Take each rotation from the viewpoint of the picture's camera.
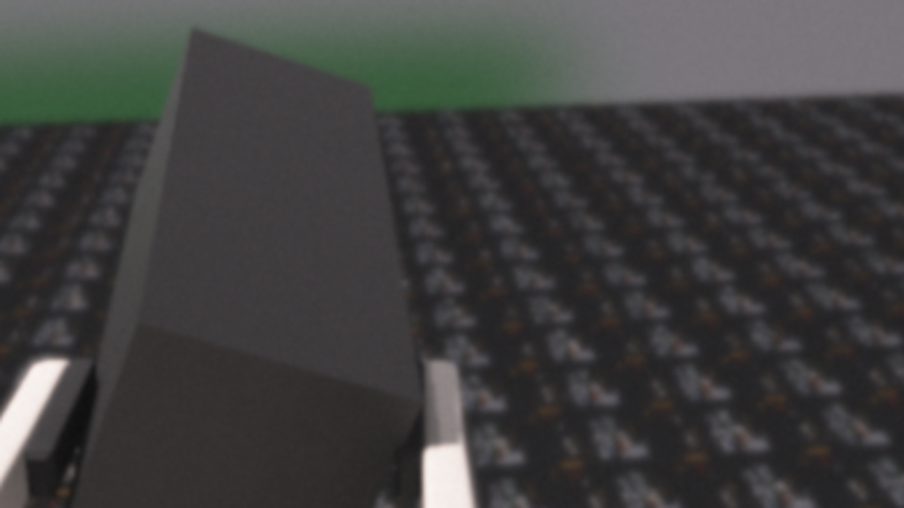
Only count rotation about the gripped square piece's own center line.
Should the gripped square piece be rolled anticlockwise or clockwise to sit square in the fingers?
Anticlockwise
